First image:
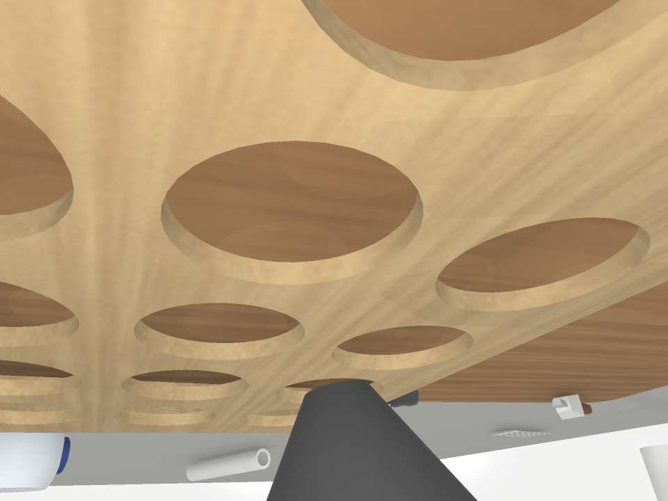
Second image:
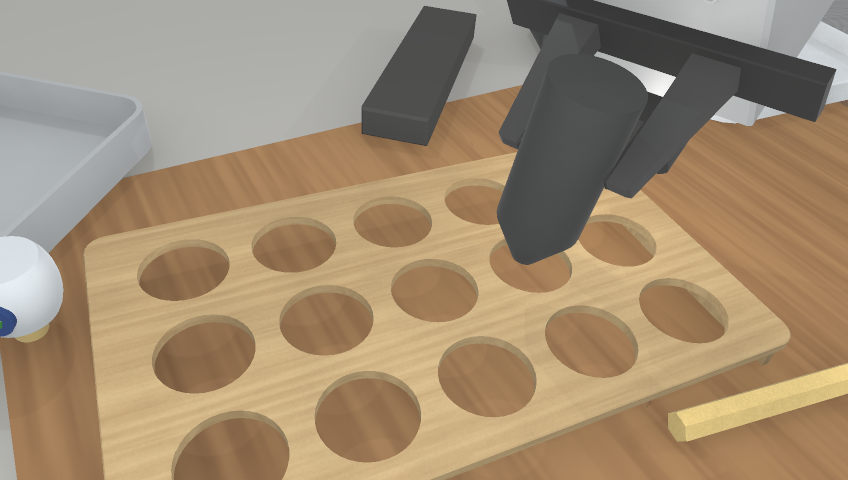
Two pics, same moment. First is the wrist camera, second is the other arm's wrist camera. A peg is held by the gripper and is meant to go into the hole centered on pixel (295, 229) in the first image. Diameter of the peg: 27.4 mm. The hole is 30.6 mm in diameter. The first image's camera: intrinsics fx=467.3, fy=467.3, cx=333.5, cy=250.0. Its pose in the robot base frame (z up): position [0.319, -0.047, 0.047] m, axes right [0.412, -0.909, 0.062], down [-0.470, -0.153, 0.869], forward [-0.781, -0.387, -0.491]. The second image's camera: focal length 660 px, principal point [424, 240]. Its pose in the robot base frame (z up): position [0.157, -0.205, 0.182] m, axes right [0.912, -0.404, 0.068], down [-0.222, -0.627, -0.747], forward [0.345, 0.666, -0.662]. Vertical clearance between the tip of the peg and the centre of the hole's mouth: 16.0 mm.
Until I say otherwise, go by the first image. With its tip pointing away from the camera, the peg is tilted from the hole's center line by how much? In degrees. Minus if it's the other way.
1

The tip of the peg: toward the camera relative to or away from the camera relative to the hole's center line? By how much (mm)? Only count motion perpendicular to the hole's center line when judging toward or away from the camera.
away, 14.7 mm

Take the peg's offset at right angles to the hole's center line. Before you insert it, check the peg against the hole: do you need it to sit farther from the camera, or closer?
Closer

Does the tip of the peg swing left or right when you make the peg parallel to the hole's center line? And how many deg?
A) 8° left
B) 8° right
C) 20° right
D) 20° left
B

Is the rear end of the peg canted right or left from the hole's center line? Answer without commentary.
right

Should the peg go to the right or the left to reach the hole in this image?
The left

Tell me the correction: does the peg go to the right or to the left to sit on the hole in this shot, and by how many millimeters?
To the left, 4.2 millimeters
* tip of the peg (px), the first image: [336, 390]
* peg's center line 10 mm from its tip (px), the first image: [352, 473]
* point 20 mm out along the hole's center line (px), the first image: [300, 400]
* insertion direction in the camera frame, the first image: [-0.06, -0.87, 0.49]
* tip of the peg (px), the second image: [523, 255]
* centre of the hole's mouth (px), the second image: [530, 262]
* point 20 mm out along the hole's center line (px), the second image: [540, 221]
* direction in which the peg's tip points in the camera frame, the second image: [-0.18, 0.68, 0.71]
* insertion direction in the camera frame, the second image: [-0.07, 0.75, 0.66]
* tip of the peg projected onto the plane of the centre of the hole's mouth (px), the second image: [516, 288]
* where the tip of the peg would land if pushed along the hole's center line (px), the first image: [329, 280]
